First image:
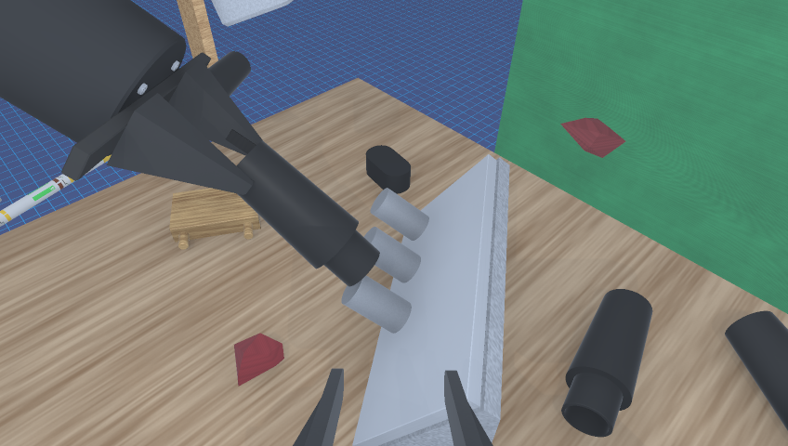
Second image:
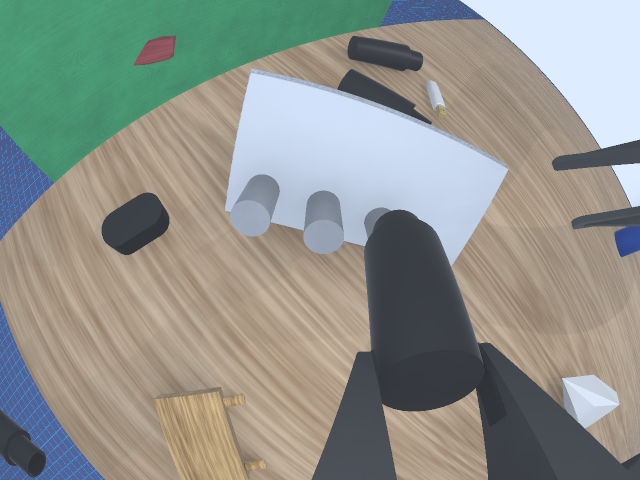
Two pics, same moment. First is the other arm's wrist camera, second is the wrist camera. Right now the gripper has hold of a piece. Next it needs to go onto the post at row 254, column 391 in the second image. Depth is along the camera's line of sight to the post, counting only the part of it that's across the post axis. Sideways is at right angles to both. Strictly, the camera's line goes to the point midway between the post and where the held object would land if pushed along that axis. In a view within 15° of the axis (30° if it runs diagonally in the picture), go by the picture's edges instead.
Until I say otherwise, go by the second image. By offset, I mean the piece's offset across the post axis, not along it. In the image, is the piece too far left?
No
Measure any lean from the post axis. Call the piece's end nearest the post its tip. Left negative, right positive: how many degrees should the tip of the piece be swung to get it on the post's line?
-4.0°
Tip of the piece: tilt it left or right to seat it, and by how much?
Left by 4.0°
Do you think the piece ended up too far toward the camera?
Yes
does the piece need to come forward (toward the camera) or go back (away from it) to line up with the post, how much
back, 13 mm
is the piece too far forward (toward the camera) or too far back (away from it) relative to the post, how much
too far forward, 13 mm
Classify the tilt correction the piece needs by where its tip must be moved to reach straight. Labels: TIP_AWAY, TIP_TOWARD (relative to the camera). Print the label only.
TIP_TOWARD
